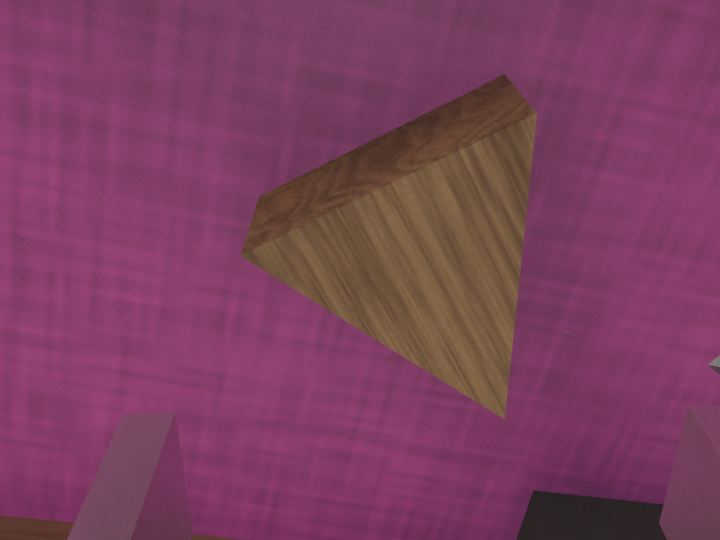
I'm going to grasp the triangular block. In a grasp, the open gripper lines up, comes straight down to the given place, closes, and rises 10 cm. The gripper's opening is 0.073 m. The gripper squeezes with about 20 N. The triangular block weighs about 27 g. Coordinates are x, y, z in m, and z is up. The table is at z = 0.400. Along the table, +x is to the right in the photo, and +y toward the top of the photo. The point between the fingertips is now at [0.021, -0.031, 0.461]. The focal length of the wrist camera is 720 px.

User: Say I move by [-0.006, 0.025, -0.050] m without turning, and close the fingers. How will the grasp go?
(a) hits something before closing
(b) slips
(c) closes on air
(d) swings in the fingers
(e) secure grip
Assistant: e

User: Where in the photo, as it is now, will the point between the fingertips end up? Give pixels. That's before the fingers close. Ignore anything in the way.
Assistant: [379, 190]

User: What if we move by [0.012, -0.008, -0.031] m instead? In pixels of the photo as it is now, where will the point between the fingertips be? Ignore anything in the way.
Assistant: [471, 383]

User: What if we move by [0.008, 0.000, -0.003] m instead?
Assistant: [477, 454]
